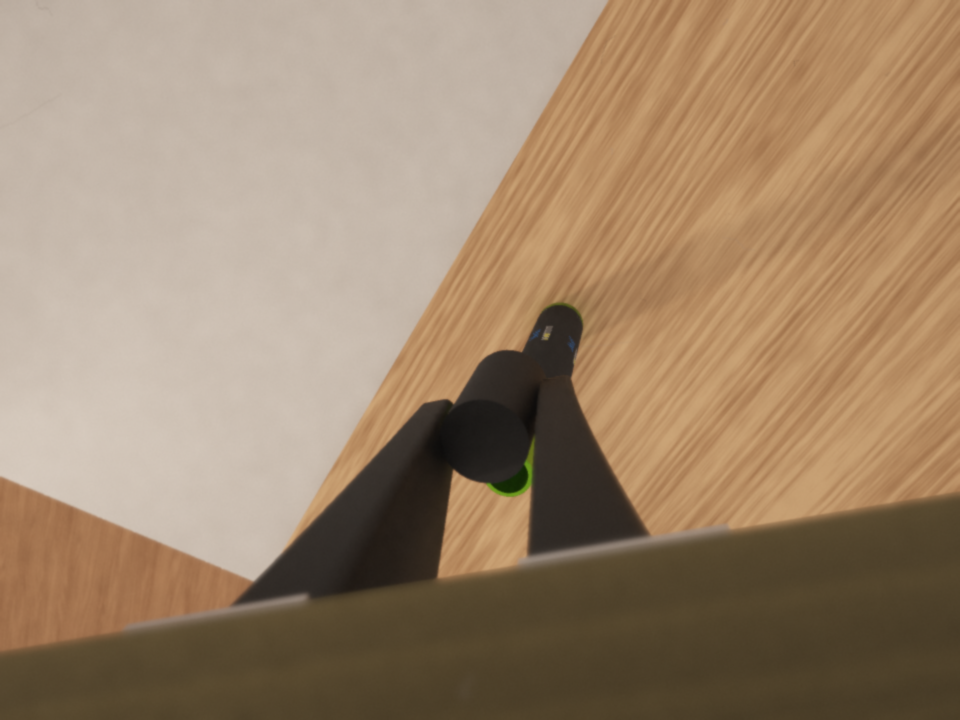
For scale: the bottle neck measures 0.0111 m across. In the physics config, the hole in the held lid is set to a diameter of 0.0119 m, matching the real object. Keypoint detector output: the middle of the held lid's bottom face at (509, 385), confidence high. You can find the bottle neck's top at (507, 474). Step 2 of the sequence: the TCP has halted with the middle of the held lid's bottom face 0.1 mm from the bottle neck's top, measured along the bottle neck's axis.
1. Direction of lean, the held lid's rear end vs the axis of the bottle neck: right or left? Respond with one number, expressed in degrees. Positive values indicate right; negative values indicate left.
0.0
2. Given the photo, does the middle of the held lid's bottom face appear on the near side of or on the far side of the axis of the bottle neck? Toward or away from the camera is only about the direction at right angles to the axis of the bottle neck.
near side
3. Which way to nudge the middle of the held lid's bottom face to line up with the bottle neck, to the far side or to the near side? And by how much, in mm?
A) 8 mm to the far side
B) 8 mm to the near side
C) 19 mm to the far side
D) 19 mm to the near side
C
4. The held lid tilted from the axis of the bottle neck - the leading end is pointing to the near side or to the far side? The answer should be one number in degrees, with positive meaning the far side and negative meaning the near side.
0.0
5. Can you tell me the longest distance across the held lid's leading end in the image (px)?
76
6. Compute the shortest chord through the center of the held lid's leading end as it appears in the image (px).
70
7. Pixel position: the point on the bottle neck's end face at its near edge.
(516, 453)
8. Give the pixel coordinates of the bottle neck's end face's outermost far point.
(498, 495)
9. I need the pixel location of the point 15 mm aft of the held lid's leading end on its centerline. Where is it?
(497, 413)
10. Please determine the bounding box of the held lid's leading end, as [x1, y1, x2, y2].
[472, 349, 547, 420]
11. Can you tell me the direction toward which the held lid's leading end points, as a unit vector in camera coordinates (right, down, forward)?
[0.19, -0.31, 0.93]
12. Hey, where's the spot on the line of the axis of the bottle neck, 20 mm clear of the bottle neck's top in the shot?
(490, 522)
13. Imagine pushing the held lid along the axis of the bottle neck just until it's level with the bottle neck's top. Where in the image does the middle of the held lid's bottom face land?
(509, 385)
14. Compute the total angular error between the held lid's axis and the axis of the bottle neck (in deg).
0.0
